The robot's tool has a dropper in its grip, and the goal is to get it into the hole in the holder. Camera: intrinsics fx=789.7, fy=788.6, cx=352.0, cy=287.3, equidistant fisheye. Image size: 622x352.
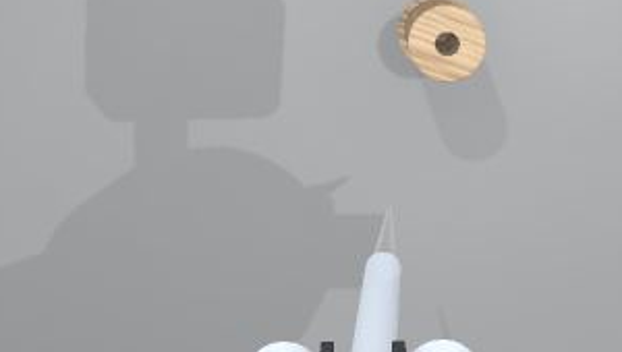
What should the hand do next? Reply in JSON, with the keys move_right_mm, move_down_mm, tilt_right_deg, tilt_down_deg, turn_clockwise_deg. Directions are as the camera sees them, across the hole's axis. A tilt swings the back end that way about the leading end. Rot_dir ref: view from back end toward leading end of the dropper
{"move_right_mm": 14.5, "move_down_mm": -38.3, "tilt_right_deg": 2, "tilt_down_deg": 0, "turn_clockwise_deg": 0}

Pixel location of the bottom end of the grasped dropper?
(389, 209)

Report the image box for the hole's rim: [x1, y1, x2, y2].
[434, 31, 459, 56]

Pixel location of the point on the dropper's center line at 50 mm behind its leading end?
(380, 291)

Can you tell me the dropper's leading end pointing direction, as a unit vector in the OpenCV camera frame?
[0.08, -0.39, 0.92]

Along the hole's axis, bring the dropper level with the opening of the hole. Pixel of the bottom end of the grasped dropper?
(389, 185)

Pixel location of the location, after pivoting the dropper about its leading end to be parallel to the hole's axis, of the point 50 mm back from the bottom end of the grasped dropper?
(390, 291)
